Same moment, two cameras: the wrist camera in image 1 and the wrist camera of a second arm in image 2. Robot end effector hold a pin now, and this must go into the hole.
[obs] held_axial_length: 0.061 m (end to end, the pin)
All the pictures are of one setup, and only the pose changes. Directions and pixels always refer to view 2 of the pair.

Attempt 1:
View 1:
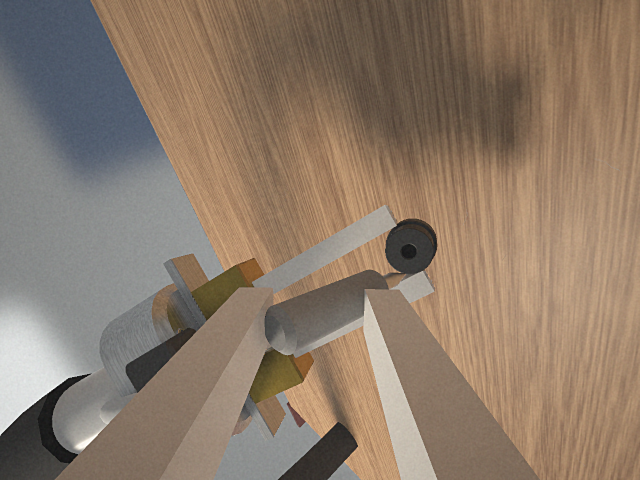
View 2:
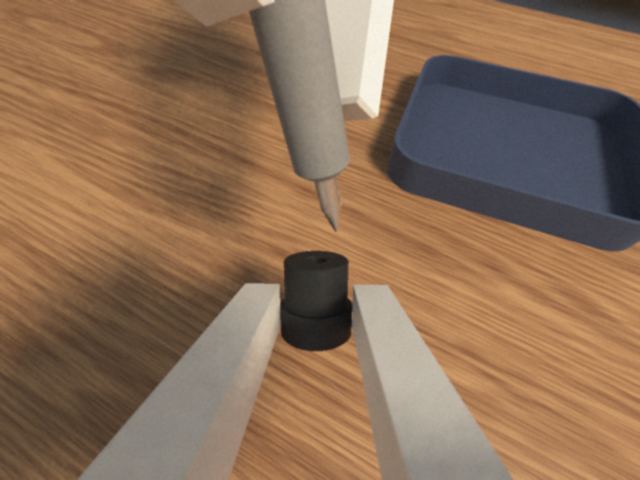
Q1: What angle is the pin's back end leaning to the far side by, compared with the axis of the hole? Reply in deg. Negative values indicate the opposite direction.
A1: -25
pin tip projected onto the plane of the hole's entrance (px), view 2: (335, 264)

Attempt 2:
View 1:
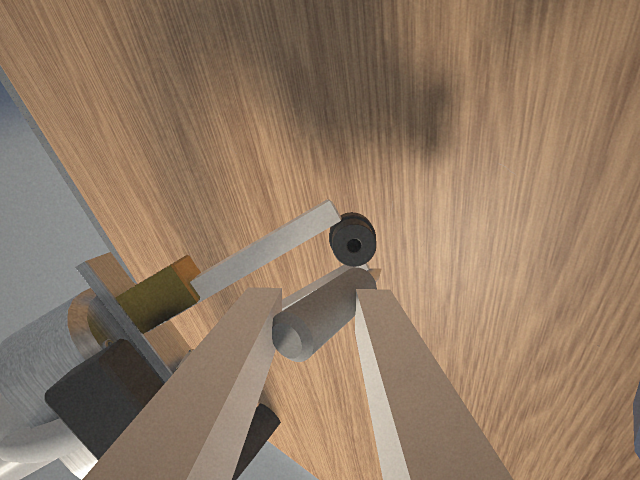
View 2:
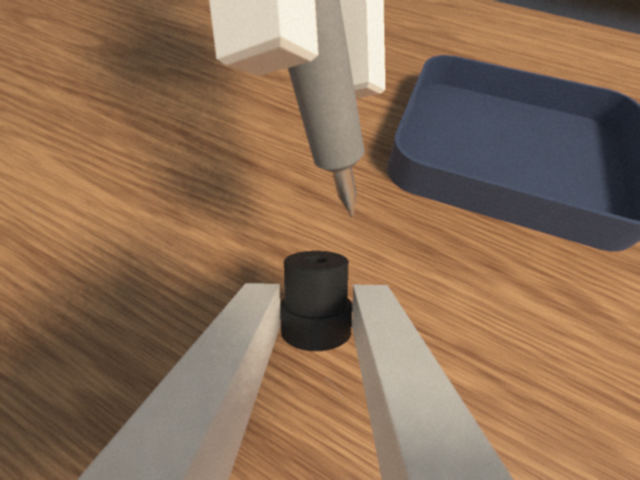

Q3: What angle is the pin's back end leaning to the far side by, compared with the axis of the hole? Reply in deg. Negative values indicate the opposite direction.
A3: -27
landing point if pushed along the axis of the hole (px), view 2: (351, 254)

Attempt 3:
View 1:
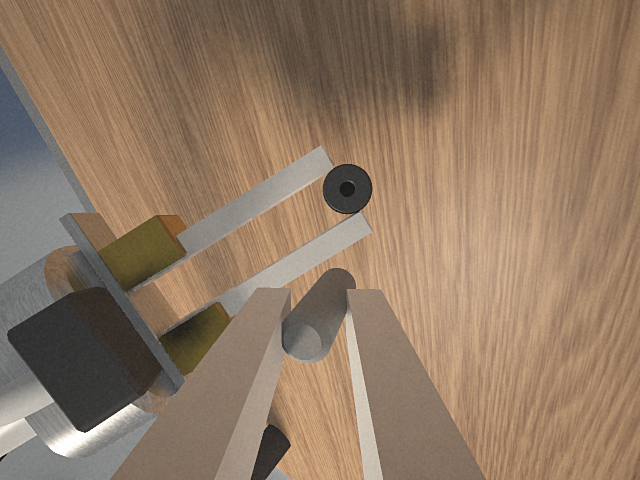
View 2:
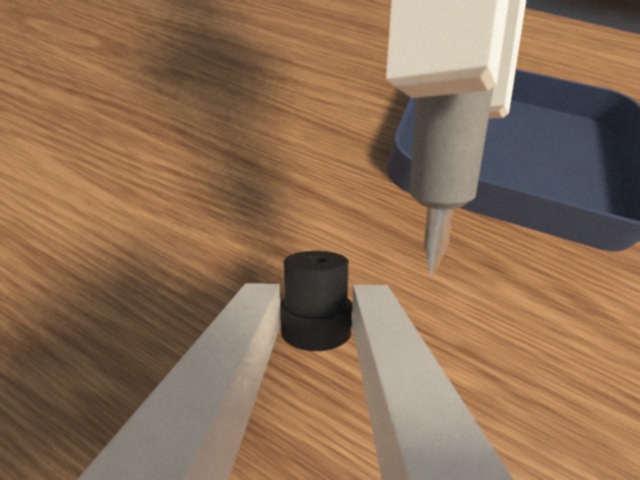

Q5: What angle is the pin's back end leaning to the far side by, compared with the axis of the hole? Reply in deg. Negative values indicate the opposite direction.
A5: -10
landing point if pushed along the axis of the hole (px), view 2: (431, 282)

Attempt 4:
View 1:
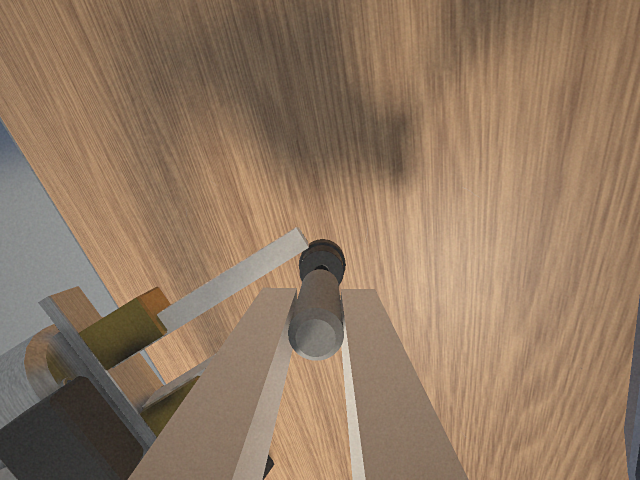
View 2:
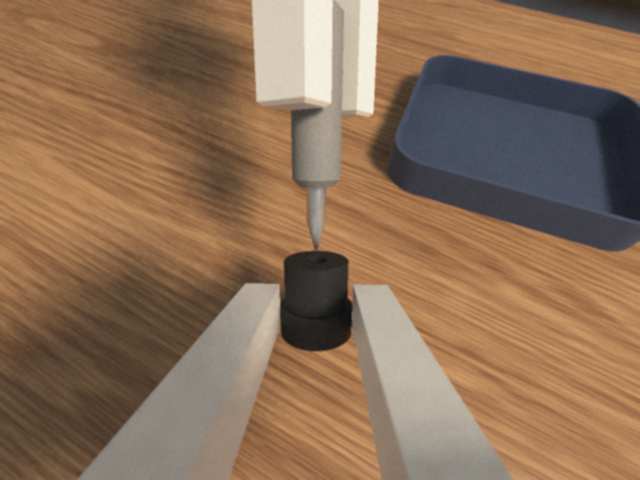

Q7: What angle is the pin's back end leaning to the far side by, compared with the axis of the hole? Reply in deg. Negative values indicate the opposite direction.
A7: 0
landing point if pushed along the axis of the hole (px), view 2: (316, 259)

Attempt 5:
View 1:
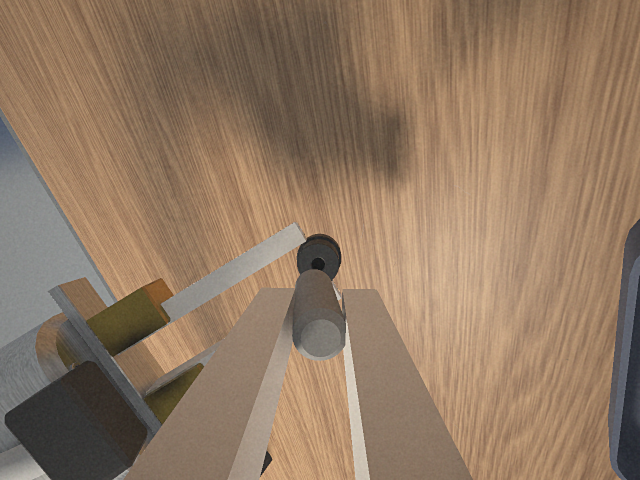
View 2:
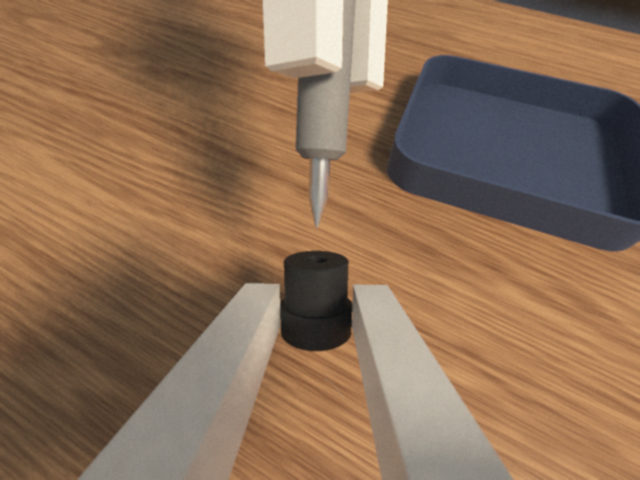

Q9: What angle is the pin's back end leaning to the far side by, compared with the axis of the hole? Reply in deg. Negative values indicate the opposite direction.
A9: 4
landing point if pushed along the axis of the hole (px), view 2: (316, 262)
